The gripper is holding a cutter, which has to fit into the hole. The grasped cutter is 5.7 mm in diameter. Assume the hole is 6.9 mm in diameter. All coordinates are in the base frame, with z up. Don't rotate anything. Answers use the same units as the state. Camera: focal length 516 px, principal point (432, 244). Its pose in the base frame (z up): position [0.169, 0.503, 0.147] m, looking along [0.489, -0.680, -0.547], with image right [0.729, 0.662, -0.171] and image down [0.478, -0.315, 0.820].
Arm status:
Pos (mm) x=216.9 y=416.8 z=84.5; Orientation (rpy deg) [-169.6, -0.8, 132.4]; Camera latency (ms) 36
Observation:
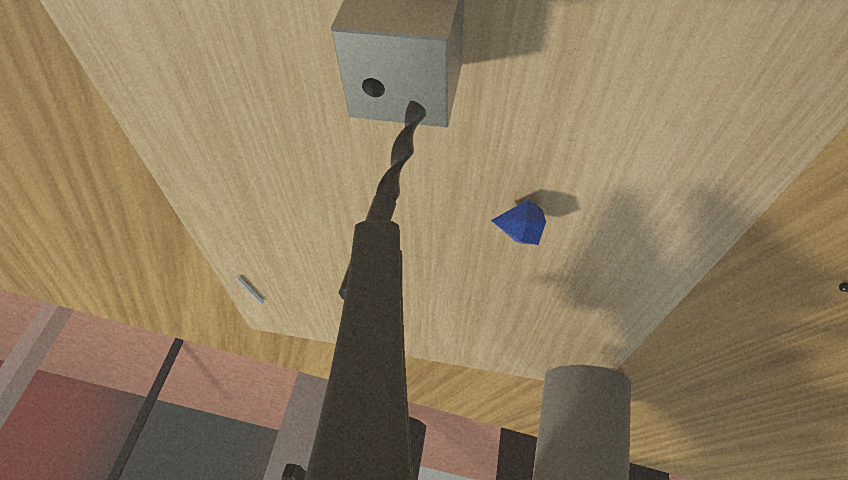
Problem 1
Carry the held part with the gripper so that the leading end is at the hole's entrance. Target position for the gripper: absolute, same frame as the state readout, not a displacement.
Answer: x=208.0 y=404.2 z=75.0

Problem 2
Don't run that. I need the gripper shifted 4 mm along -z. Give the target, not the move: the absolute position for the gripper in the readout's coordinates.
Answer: x=216.9 y=416.8 z=80.5
